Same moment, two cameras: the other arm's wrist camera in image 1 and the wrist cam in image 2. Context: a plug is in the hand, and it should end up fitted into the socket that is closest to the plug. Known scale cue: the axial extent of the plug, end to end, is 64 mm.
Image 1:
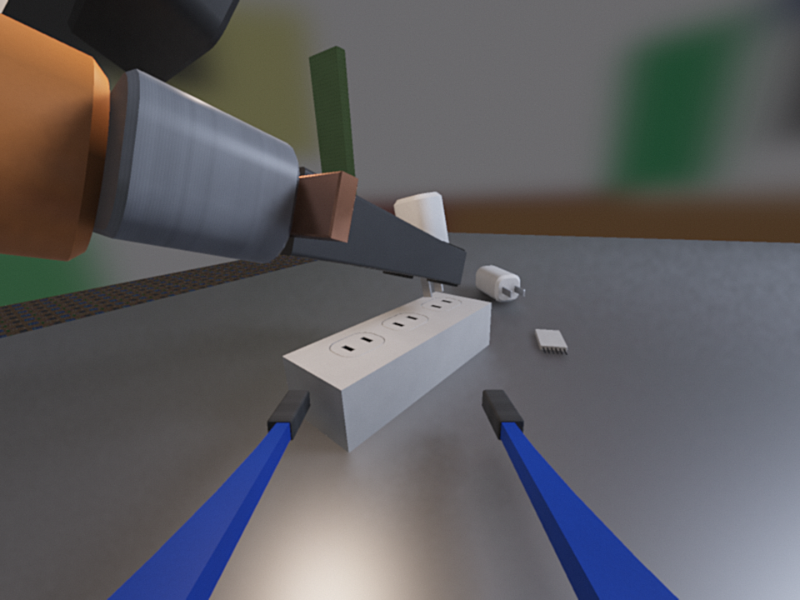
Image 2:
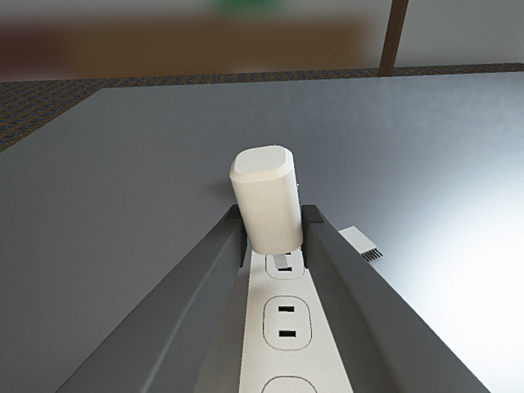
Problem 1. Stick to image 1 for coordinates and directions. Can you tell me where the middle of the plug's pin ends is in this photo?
(433, 294)
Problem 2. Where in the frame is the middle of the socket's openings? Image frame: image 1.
(441, 303)
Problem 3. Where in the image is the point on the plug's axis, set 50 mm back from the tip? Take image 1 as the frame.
(420, 218)
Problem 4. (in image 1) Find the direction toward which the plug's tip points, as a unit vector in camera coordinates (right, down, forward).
[0.20, 0.95, 0.25]
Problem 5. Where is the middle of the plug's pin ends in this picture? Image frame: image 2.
(281, 258)
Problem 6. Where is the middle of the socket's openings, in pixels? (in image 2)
(284, 260)
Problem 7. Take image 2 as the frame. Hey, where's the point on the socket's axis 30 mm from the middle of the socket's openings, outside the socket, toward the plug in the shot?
(286, 220)
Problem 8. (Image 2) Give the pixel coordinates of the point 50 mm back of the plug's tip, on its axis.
(265, 185)
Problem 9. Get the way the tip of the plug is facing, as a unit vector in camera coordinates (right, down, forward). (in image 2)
[0.18, 0.79, 0.59]
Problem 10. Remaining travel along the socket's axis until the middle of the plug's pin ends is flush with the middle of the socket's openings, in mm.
8.0 mm
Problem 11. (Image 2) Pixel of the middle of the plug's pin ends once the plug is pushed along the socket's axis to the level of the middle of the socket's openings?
(281, 268)
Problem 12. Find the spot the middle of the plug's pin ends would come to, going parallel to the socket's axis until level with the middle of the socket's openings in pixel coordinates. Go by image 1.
(433, 305)
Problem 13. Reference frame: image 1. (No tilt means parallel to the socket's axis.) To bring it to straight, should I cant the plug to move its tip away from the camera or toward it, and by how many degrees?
Tip away from the camera, 3.1°
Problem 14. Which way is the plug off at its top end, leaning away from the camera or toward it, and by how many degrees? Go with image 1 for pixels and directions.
Away from the camera, 3.1°
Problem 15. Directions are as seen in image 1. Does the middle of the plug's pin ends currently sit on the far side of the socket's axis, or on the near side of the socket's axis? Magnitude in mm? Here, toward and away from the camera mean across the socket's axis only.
near side, 3.7 mm
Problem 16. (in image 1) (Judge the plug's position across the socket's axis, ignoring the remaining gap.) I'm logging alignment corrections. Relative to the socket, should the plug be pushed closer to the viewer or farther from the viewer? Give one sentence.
It should be pushed farther from the viewer.
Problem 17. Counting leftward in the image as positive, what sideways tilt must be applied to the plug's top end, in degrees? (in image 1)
-9.2°
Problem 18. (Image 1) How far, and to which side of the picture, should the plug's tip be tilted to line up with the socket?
9.2° to the left
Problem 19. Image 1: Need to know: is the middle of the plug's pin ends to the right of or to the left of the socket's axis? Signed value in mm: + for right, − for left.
-5.1
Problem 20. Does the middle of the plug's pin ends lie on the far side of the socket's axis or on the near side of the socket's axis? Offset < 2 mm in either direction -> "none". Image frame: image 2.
near side
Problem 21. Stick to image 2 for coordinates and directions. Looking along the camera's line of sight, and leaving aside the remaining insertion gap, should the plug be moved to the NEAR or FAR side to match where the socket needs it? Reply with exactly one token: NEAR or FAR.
FAR
